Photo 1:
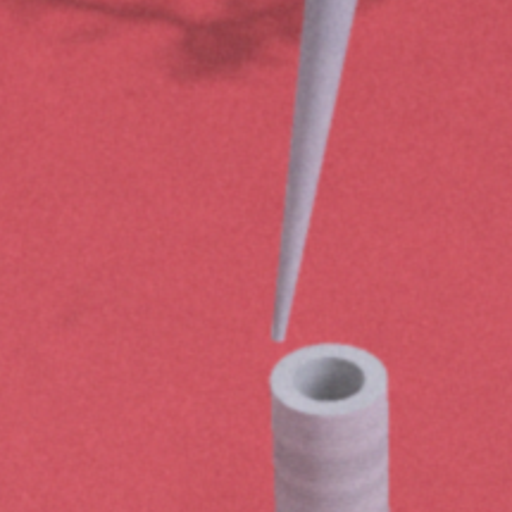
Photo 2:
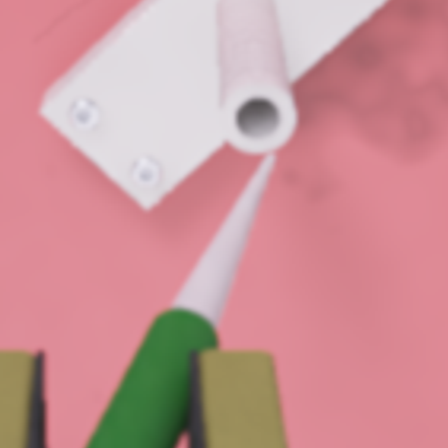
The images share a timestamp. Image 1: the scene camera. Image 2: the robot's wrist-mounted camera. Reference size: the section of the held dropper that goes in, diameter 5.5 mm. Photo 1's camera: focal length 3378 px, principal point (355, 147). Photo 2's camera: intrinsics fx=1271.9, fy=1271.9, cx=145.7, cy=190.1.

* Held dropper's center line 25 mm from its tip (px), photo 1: (320, 65)
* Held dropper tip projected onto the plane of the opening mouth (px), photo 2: (270, 147)
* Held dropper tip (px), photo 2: (271, 157)
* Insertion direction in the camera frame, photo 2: [0.04, -0.43, 0.90]
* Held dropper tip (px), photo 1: (277, 338)
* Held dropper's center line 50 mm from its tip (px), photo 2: (175, 357)
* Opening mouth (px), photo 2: (257, 118)
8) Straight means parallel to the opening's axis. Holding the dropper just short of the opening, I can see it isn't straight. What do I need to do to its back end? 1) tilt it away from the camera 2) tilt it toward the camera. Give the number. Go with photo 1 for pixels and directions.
2
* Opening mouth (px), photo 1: (328, 379)
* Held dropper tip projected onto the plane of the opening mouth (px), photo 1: (278, 369)
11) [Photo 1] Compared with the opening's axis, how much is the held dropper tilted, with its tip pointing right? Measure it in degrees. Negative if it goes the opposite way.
-10
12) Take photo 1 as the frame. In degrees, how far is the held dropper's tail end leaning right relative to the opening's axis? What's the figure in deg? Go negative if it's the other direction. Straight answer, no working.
+10
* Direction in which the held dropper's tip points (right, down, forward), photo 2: [0.27, -0.41, 0.87]
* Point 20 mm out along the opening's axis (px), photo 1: (324, 181)
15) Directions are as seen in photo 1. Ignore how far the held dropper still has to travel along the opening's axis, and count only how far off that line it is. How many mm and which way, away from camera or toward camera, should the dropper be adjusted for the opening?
1.6 mm toward the camera.
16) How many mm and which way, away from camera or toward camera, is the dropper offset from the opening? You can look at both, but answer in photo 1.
1.6 mm away from the camera.
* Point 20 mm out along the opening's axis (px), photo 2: (264, 183)
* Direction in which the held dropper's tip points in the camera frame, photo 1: [-0.15, 0.91, 0.40]
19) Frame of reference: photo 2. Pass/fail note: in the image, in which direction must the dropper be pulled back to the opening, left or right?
Left
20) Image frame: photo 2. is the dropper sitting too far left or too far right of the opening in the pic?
too far right
